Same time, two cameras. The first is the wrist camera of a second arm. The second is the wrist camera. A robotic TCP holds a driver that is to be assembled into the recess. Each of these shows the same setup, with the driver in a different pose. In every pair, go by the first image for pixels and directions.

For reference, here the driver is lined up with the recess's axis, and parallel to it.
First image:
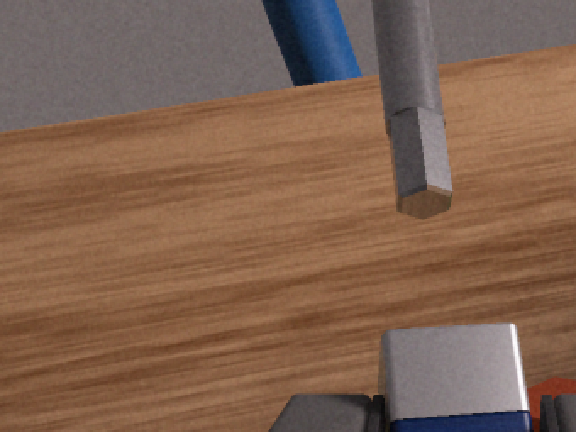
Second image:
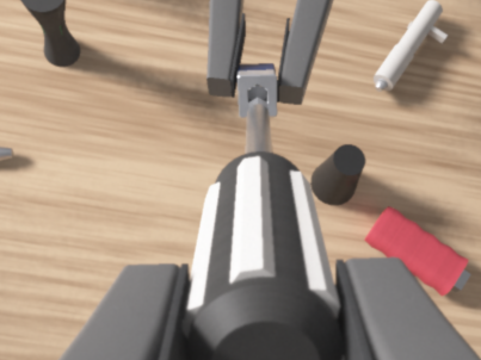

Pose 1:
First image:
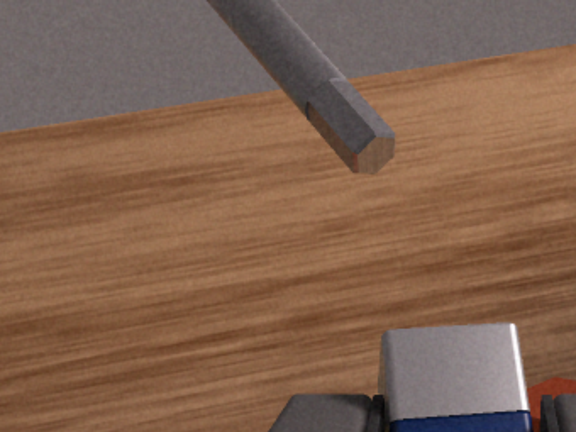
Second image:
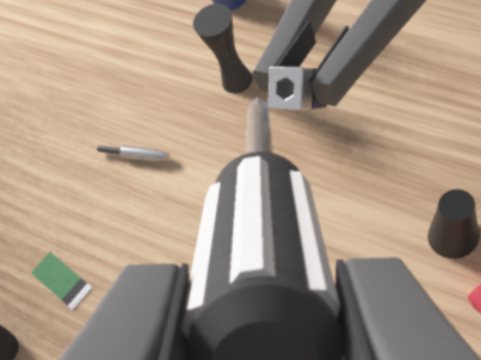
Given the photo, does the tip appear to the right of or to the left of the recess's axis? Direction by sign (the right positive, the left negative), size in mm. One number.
-4.7
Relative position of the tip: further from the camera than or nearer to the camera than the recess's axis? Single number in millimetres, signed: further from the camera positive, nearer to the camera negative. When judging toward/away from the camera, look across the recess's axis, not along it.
+4.5
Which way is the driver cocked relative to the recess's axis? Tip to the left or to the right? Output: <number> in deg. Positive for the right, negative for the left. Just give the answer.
+29
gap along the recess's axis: 27.3 mm

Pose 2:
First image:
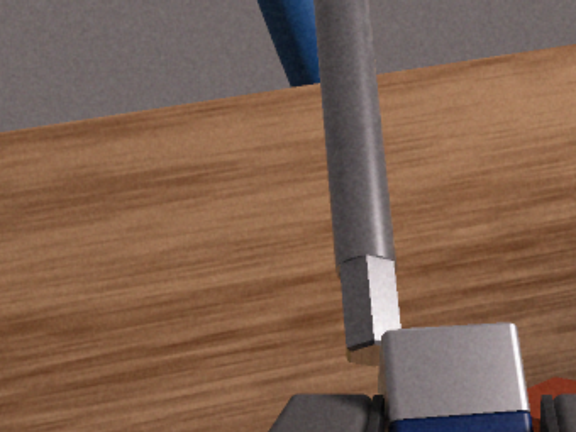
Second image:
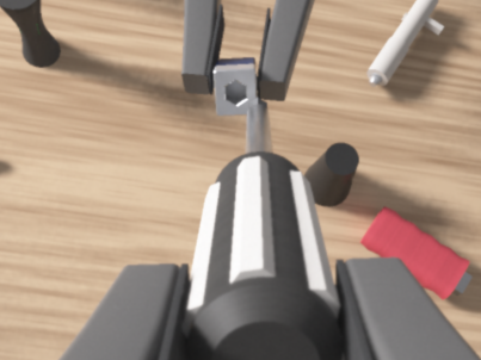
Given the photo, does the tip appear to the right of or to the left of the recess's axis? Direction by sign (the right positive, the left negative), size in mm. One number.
-6.9
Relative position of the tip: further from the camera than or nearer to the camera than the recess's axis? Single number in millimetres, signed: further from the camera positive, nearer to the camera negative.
+3.7
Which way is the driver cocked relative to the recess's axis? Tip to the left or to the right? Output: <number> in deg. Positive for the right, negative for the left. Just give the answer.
0
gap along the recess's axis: 2.2 mm
